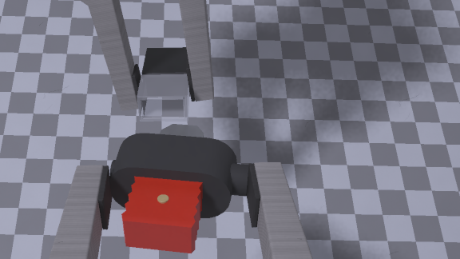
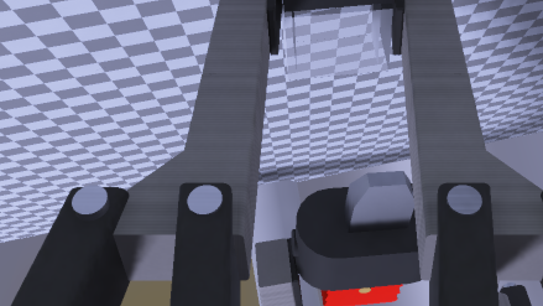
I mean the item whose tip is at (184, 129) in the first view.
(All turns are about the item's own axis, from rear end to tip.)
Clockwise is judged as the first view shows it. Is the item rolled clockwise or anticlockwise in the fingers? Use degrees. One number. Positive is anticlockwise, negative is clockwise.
0
